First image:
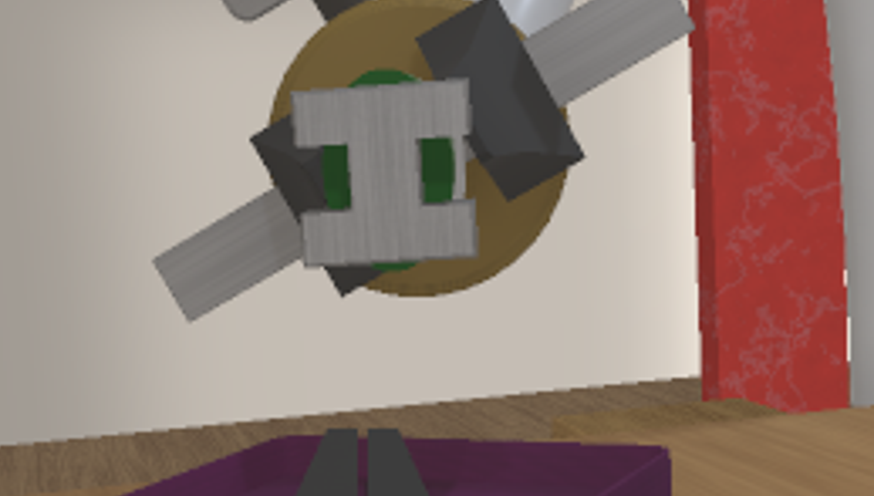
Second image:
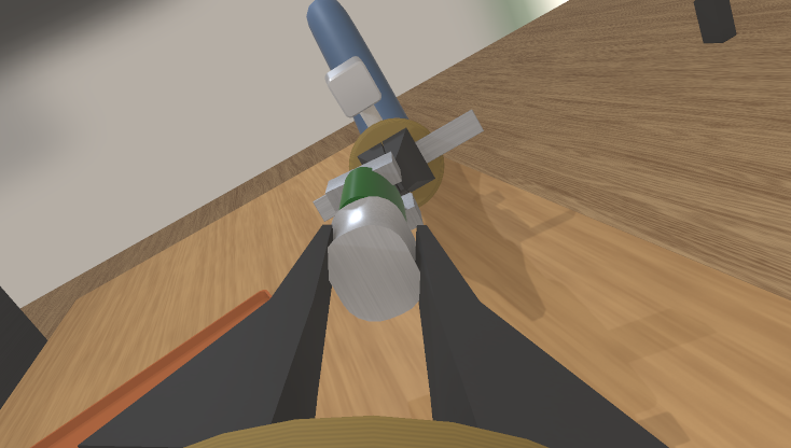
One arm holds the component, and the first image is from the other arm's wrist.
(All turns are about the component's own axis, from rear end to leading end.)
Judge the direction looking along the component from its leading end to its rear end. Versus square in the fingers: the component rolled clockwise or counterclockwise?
clockwise

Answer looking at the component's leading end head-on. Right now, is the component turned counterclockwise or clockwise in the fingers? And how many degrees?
clockwise, 26°

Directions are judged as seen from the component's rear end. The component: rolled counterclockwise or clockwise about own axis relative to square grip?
counterclockwise

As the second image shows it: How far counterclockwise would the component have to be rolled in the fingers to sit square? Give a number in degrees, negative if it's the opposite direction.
-26
